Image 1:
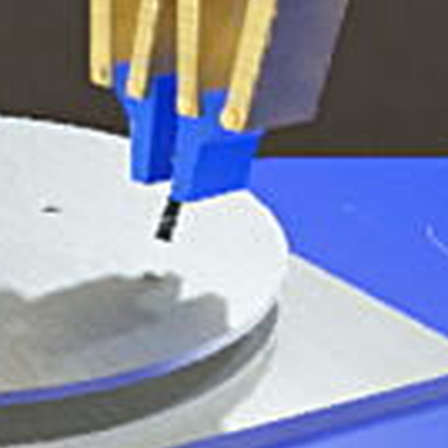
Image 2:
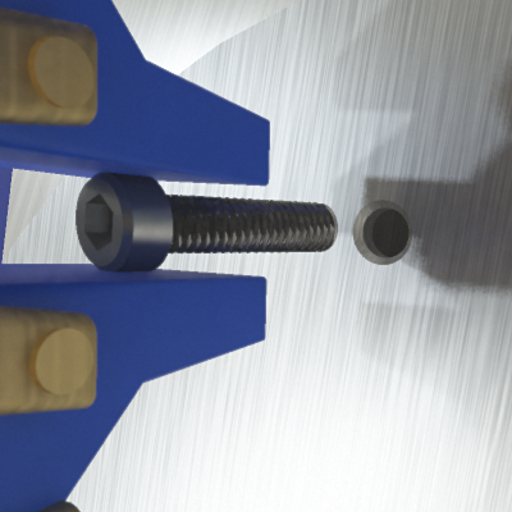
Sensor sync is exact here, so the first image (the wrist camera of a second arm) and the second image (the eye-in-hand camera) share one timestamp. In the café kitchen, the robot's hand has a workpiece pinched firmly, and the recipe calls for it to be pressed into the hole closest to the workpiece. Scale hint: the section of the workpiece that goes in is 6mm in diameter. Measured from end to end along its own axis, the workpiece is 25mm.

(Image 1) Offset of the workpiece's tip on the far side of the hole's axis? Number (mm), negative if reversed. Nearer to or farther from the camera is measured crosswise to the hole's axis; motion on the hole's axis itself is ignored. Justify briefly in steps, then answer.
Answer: Image 1: tip at [162, 241], hole at [151, 275]
Image 2: tip at [322, 227], hole at [382, 232]
Let g be the gap along the axis, d the offset away from image 1's camera, and s the offset to the right in image 1
s ≈ 2.1 mm
In image 1 it looks 9.7 mm out along the axis: 0.92 g + 0.4 d = 9.7
In image 2 it looks -0.1 mm across the axis (down is positive): 0.72 d - 0.7 s = -0.1
Solving: g = 9.7 mm, d = 1.9 mm
Final answer: 1.9
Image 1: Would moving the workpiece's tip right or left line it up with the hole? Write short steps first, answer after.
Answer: Tip at [162, 241], hole at [151, 275]
Gap along the axis ≈ 9.7 mm
Pushed straight in, it lands at [159, 273]
Its miss has a component of 7.7 px right
Scale that way ≈ 3.64 px/mm
Offset = 7.7 / 3.64 = 2.1 mm
Final answer: left
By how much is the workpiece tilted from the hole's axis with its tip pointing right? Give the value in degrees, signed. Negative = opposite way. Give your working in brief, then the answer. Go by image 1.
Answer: Tip at [162, 241]
10 mm back along its center line: [173, 206]
If it were straight, that would be at [166, 206]
The difference has a component of 7.5 px right
At about 3.72 px/mm, that's 7.5 / 3.72 = 2.0 mm
Its tail end leans asin(2.0 / 10) = 12° that way, so its tip points left
Final answer: -12
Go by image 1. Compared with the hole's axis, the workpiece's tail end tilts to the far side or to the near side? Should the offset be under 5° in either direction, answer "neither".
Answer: far side
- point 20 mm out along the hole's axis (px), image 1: [157, 207]
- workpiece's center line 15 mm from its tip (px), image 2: [204, 224]
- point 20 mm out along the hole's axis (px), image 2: [294, 225]
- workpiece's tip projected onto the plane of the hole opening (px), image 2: [362, 230]
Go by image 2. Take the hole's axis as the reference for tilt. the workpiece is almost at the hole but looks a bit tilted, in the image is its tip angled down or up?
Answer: its tip is angled up.
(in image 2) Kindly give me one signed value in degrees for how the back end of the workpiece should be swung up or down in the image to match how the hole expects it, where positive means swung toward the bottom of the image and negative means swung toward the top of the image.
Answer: -2°
